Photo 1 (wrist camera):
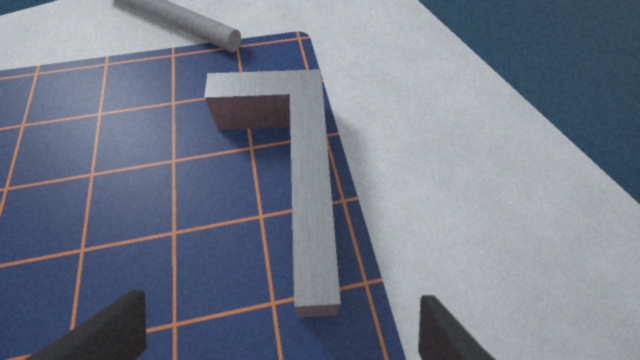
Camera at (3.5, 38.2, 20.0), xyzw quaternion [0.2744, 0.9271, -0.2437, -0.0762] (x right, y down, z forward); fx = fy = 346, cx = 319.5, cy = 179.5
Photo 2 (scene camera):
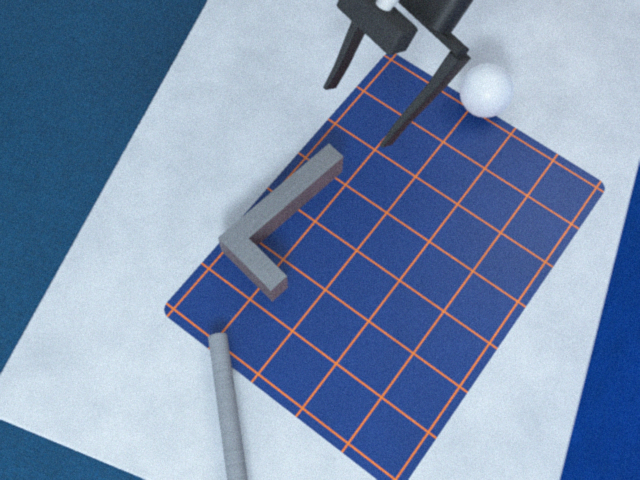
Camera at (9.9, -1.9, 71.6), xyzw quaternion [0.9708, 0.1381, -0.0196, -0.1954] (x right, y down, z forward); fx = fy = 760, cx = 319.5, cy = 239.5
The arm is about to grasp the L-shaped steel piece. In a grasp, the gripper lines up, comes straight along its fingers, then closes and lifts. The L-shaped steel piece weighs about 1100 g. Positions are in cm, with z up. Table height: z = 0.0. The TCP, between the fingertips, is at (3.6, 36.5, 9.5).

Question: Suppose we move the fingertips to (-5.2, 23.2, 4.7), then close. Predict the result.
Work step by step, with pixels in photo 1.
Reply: Open fingertips: (243, 60) and (365, 62)
Their height above the table: 4.7 cm
Way in: clear.
Between the pads: nothing. They close 1.0 cm short of it.
Answer: The fingers miss it, and close on air.

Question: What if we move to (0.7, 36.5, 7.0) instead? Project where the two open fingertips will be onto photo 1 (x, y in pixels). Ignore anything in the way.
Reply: (251, 283) and (460, 287)

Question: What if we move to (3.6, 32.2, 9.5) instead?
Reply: (102, 204) and (333, 208)

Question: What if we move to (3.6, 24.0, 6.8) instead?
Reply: (84, 103) and (238, 105)

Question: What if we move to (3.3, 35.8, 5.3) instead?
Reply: (190, 314) and (383, 318)
